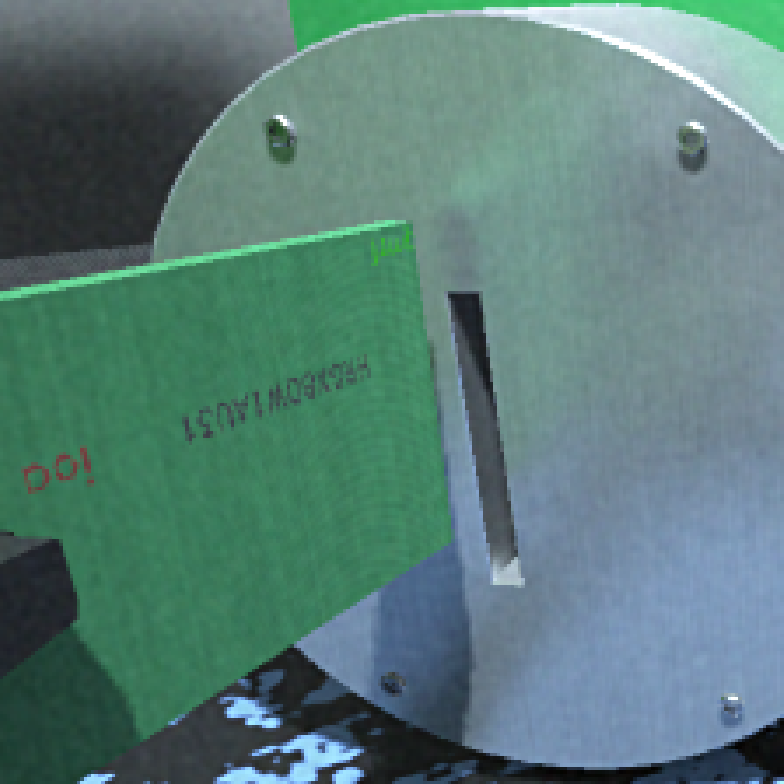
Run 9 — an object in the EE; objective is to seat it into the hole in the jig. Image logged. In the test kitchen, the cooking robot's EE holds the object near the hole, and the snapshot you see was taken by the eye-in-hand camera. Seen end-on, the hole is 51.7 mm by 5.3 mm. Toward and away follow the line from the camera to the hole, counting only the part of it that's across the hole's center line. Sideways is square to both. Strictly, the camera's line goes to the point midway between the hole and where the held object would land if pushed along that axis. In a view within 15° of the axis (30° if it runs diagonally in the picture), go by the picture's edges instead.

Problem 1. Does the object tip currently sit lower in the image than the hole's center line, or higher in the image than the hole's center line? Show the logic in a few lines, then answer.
Tip at (422,387), hole at (486,445)
Gap along the axis ≈ 10.0 mm
Pushed straight in, it lands at (451,369)
Its miss has a component of 82.2 px toward the top of the picture
Scale that way ≈ 6.32 px/mm
Offset = 82.2 / 6.32 = 13.0 mm
=> Higher

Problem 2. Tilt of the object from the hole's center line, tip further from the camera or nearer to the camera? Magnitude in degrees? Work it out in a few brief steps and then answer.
Tip at (422,387)
50 mm back along its center line: (177,489)
If it were straight, that would be at (221,516)
The difference has a component of 15.2 px further from the camera
At about 6.81 px/mm, that's 15.2 / 6.81 = 2.2 mm
Its tail end leans asin(2.2 / 50) = 3° that way, so its tip points nearer to the camera
=> Nearer, 3 degrees
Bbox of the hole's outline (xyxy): [446, 292, 521, 583]
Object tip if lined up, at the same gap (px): (459,467)
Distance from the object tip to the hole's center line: 13.7 mm
